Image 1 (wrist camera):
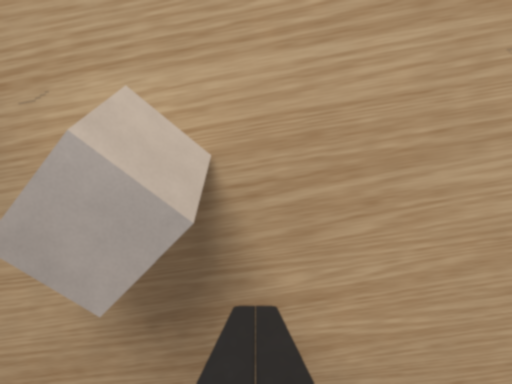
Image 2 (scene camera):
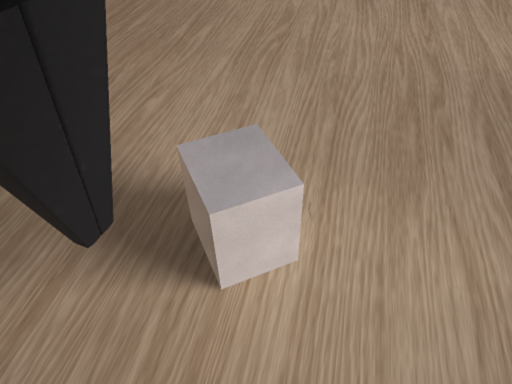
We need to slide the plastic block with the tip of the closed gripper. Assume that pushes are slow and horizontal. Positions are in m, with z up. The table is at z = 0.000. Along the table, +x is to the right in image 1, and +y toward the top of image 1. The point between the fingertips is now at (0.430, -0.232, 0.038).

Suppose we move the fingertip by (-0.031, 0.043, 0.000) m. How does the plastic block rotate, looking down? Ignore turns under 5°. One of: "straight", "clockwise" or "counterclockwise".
counterclockwise
